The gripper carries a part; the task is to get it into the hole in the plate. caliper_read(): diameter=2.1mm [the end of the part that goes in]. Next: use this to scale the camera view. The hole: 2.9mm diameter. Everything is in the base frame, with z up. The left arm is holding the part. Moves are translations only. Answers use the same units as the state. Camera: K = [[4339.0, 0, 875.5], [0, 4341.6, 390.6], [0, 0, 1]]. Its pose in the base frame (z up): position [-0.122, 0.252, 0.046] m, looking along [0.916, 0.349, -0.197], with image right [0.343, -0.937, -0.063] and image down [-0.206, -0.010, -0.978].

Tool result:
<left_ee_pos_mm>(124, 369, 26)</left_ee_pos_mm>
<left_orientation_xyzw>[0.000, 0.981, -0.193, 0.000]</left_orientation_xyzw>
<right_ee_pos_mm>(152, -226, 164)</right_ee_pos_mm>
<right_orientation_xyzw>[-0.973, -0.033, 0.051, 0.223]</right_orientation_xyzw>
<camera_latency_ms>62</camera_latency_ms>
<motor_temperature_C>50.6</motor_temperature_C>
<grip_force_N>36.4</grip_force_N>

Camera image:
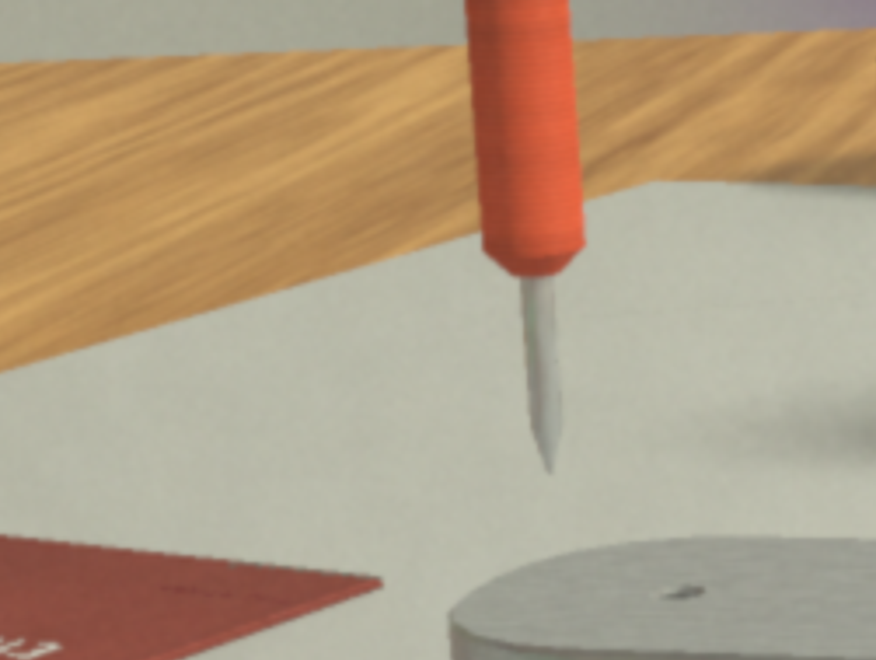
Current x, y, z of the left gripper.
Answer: (124, 369, 26)
